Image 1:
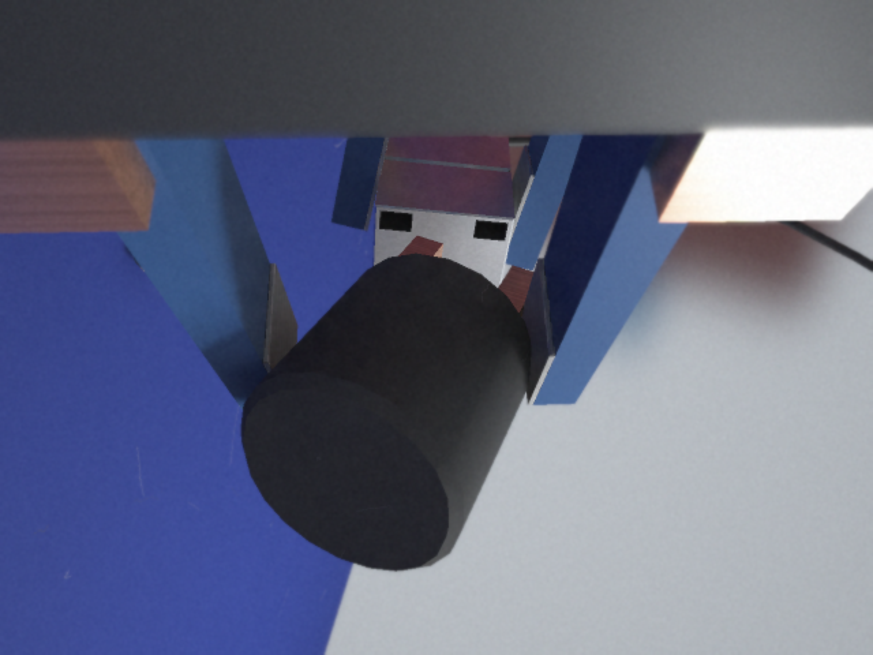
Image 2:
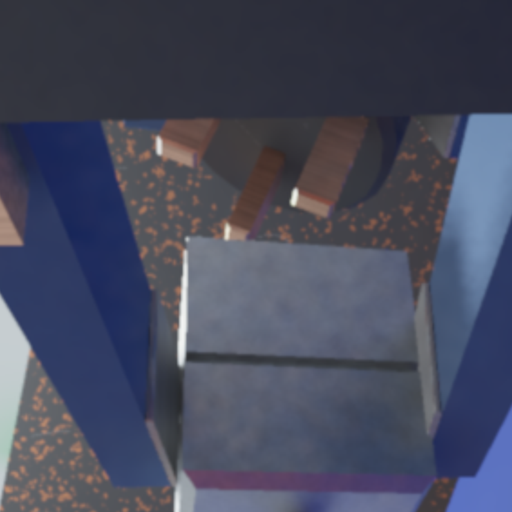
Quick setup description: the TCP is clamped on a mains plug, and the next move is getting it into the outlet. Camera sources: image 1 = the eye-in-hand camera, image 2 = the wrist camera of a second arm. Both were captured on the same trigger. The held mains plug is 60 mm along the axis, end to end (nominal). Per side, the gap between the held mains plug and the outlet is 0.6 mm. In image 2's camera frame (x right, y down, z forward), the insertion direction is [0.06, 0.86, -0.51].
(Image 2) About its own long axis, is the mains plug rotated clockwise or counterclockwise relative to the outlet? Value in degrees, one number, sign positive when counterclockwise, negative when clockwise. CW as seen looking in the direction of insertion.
+0.3
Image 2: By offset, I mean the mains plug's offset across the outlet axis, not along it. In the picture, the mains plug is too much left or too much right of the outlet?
Too much left
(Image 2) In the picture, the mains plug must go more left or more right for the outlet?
More right
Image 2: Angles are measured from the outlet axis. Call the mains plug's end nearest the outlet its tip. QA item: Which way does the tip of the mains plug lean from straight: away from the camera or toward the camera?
The tip leans 3.8° away from the camera.
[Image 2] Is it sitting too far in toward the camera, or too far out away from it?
Too far in toward the camera
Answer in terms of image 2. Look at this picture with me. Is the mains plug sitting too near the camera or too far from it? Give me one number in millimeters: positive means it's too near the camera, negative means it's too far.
+2.6 mm
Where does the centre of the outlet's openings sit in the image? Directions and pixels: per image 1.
(439, 258)
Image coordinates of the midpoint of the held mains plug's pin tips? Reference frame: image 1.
(470, 296)
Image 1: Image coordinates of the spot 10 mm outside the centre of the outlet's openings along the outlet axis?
(438, 285)
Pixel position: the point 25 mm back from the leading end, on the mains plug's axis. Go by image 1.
(427, 360)
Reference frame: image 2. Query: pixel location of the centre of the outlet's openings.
(286, 298)
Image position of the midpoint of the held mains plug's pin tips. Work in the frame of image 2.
(239, 217)
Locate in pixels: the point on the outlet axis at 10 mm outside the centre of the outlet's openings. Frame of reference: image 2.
(283, 248)
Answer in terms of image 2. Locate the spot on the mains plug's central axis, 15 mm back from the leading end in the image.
(270, 150)
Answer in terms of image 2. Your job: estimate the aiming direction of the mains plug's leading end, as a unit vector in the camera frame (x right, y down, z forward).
[-0.32, 0.84, -0.44]
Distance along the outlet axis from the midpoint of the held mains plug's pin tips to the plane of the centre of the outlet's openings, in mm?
14.6 mm
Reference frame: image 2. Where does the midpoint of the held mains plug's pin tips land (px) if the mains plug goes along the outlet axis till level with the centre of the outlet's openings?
(240, 289)
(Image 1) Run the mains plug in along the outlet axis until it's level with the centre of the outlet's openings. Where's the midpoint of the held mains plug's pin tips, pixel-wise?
(470, 255)
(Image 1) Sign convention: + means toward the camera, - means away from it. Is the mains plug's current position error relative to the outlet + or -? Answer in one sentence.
The error is +.
